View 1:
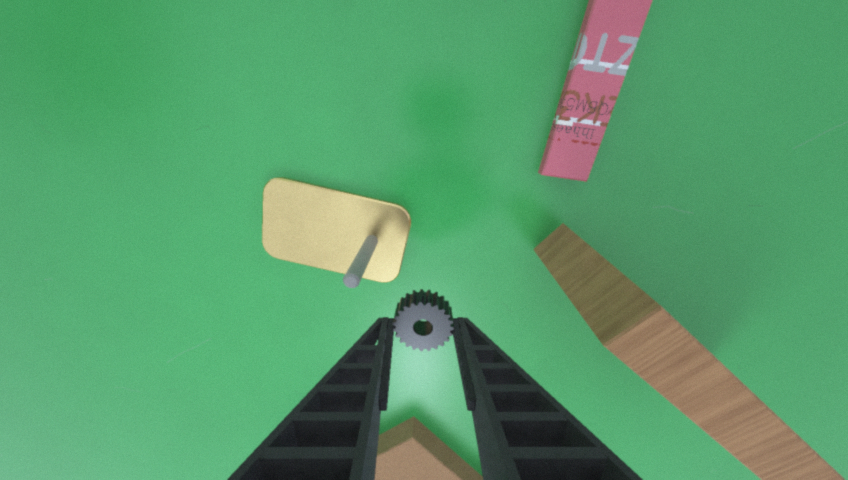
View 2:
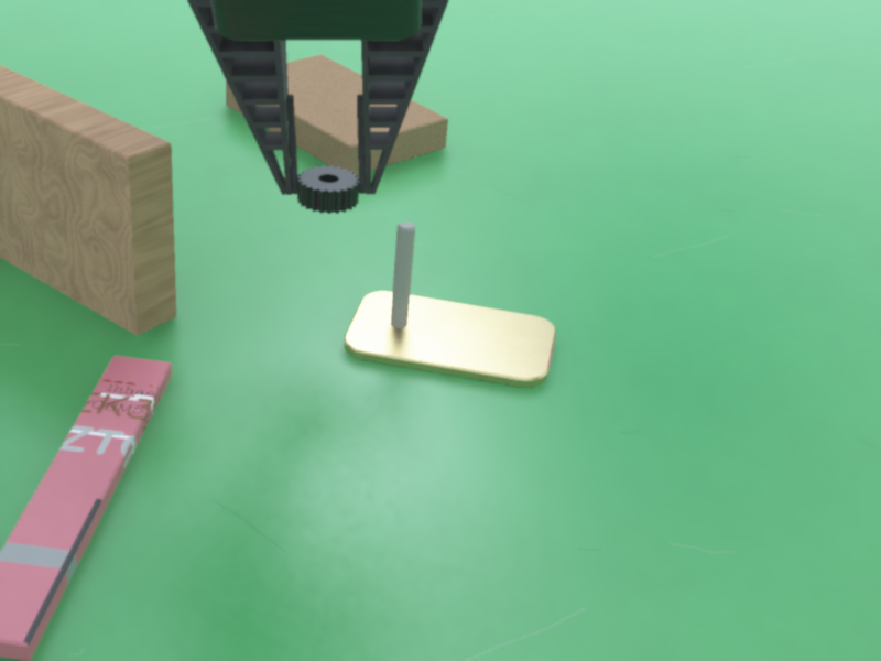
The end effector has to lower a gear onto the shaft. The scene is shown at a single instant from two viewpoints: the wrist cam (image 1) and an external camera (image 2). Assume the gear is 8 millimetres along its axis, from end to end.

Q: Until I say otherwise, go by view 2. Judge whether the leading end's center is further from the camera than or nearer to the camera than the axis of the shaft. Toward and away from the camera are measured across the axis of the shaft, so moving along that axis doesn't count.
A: further
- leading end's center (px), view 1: (423, 313)
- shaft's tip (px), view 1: (350, 282)
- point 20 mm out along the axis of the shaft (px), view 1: (332, 317)
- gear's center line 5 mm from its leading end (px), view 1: (423, 322)
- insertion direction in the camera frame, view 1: [0.07, -0.38, 0.92]
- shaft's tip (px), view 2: (406, 224)
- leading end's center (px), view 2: (327, 200)
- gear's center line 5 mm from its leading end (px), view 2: (328, 186)
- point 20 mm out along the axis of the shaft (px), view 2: (410, 168)
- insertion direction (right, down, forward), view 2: [-0.08, 0.84, 0.54]
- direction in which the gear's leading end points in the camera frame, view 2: [-0.08, 0.85, 0.53]
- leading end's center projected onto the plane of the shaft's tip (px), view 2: (327, 205)
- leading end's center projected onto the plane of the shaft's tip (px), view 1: (423, 309)
